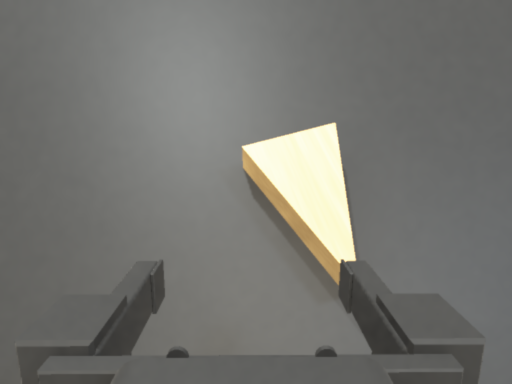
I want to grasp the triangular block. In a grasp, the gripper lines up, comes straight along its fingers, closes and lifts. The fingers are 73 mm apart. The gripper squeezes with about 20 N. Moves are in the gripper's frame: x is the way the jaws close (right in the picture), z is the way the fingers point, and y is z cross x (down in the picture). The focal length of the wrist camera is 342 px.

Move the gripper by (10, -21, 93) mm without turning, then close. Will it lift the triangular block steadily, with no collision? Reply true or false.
false
